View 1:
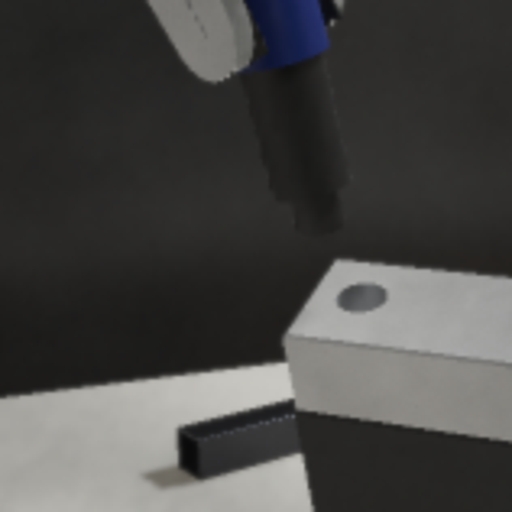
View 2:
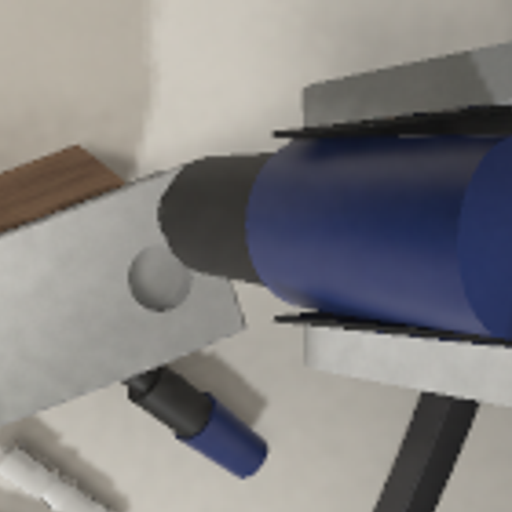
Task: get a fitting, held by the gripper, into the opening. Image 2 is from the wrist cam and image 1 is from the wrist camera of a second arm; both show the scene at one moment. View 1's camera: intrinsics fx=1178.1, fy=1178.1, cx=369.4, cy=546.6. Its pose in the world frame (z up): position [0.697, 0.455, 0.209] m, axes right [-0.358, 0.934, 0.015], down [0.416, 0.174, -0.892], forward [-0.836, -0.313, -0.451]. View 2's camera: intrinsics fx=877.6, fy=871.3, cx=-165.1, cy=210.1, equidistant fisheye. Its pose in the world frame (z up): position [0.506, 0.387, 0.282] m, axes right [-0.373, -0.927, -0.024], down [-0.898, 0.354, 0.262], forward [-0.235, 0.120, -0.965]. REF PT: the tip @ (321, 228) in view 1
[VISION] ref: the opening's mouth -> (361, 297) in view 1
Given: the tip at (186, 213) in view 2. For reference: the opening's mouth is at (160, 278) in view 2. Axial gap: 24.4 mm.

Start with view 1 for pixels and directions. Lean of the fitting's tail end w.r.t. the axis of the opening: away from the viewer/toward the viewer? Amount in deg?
Away, 12°

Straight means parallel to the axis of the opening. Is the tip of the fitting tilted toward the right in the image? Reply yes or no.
yes

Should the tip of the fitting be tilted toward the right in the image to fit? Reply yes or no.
no

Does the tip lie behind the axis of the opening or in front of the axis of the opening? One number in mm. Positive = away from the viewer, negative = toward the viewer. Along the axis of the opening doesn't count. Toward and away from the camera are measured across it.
-8.5

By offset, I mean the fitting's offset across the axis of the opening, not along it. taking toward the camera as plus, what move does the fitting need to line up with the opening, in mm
-8.5 mm

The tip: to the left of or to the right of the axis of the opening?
Left
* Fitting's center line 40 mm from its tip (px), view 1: (275, 38)
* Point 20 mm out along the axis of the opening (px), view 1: (352, 223)
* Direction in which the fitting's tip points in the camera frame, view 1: [0.21, 0.82, 0.53]
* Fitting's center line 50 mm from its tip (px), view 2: (385, 227)
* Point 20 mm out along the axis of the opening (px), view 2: (187, 281)
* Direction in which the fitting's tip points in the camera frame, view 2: [-0.07, -0.03, 1.00]
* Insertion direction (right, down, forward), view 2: [0.15, 0.05, 0.99]
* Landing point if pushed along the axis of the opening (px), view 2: (154, 219)
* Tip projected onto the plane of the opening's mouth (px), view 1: (335, 321)

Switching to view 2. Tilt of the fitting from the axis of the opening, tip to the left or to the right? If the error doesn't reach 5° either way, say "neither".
Left
